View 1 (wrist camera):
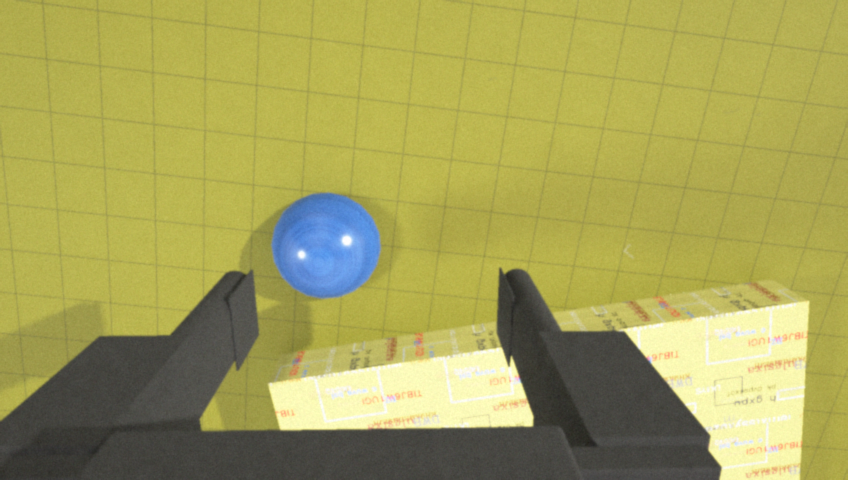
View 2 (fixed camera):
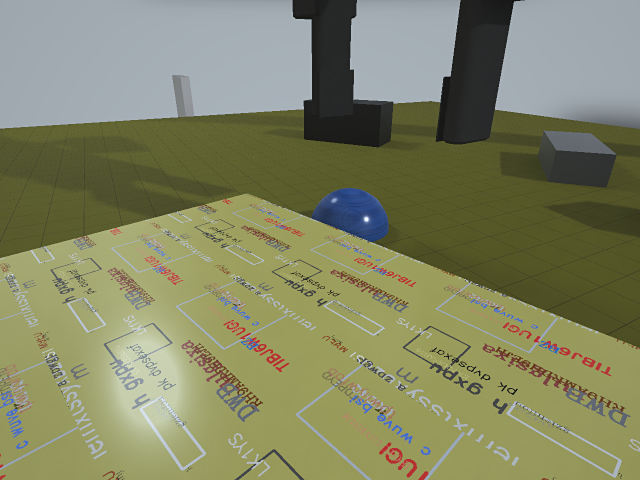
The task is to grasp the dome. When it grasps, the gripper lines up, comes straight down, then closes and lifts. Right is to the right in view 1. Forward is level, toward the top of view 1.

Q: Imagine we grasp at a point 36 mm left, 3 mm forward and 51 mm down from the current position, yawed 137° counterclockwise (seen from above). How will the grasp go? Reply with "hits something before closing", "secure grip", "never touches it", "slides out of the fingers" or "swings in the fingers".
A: secure grip
